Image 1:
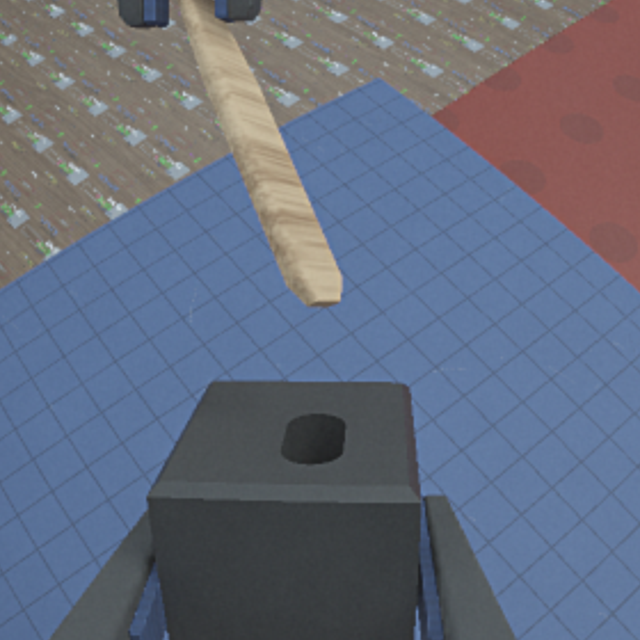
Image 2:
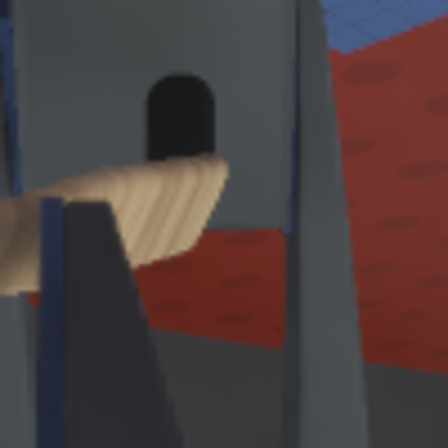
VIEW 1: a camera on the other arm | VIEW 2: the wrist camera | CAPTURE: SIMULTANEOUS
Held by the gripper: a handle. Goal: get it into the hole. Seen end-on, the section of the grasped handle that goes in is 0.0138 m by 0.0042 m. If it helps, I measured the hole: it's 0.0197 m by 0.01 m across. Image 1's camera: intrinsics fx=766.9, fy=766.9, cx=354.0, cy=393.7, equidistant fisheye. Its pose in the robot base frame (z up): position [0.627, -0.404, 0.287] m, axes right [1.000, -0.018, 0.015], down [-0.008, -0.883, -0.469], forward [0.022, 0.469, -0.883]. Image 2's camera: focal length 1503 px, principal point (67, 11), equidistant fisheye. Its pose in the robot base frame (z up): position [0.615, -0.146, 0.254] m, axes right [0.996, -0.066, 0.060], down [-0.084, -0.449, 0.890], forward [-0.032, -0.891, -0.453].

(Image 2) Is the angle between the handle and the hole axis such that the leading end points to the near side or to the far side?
Far side
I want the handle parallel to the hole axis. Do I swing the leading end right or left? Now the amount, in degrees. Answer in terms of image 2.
20° left
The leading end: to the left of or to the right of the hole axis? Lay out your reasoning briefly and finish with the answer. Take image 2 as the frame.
Leading end at (206, 200), hole at (180, 133)
Gap along the axis ≈ 22.2 mm
Pushed straight in, it lands at (193, 124)
Its miss has a component of 14.2 px right
Scale that way ≈ 6.84 px/mm
Offset = 14.2 / 6.84 = 2.1 mm
So: Right
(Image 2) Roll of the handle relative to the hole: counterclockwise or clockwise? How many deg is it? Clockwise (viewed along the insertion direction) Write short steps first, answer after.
Across its leading end, its midline runs from (193, 228) to (219, 173)
Matched to the hole, that would run from (204, 231) to (208, 169)
So it's rolled about 22° clockwise
So: 22° clockwise
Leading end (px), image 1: (324, 303)
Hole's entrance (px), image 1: (314, 437)
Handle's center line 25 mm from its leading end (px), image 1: (267, 167)
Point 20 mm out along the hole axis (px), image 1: (312, 320)
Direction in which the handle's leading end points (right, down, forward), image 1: [0.38, 0.92, -0.09]
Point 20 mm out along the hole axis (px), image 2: (190, 202)
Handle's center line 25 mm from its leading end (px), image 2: (137, 216)
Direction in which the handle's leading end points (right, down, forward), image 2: [0.41, 0.04, 0.91]
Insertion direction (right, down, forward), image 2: [0.00, -0.39, 0.92]
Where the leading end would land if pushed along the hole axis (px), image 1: (326, 433)
